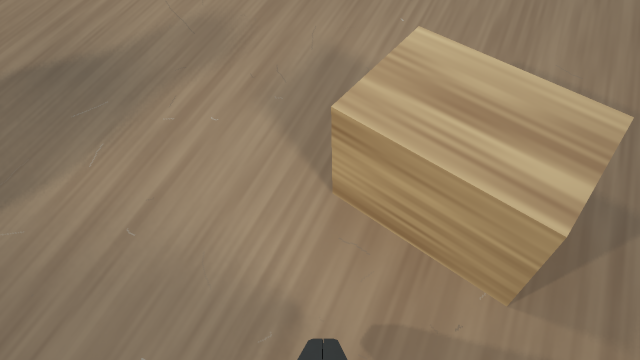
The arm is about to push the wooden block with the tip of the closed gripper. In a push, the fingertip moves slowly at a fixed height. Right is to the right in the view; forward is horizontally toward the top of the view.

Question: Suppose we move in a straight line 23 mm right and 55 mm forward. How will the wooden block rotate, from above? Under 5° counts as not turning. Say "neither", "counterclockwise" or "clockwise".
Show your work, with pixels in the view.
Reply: The push goes from (323, 345) to (391, 175).
In the view, it goes mostly up.
The center of mass is at (461, 160). Projected to the push's height, it's at (455, 176).
The push's line passes left of the center of mass.
Pushing up, left of the center of mass, turns it clockwise.
Answer: clockwise
